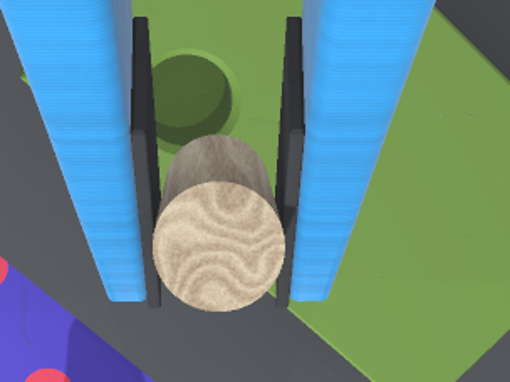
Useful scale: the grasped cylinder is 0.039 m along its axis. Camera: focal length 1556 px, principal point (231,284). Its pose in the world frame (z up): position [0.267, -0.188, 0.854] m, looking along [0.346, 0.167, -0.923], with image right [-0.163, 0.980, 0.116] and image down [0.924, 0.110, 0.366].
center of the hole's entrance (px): (186,102)
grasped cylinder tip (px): (217,186)
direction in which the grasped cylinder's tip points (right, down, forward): [-0.01, -0.20, 0.98]
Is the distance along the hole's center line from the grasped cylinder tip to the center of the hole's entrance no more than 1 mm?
no
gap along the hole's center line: 3.88 cm
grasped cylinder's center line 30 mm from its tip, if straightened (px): (250,282)
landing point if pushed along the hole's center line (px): (186,98)
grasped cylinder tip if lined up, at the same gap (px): (217,190)
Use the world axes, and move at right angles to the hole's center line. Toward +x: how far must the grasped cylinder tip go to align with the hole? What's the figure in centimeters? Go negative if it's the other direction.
0.05
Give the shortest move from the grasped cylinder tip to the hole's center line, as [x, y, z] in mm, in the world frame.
[0.5, 0.1, 0.0]
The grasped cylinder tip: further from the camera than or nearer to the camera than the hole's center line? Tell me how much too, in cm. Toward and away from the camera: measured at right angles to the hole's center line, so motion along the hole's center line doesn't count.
nearer, 0.05 cm
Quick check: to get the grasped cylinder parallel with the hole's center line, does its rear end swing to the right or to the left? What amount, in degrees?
right, 2.4 degrees
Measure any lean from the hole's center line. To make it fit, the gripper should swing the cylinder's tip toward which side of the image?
Left
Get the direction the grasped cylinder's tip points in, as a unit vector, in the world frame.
[0.16, 0.13, -0.98]
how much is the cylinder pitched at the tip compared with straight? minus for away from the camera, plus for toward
-11.4°
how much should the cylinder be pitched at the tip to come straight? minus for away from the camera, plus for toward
+11.4°
